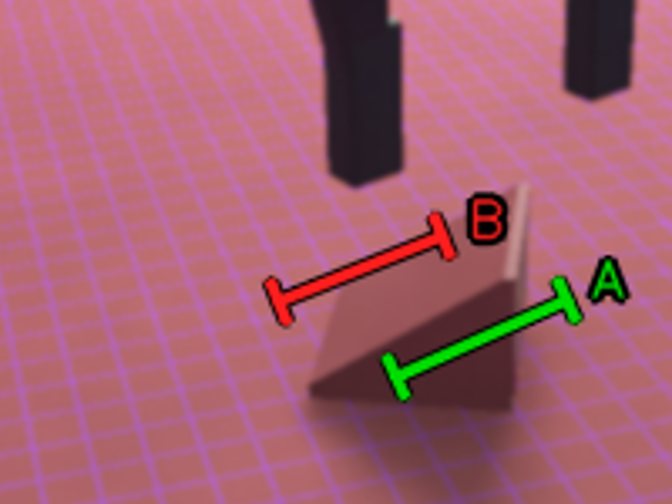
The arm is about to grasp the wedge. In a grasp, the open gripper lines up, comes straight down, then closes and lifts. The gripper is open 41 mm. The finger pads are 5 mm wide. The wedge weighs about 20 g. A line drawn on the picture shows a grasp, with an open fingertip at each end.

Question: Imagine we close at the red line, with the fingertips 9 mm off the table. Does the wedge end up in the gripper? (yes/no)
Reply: no
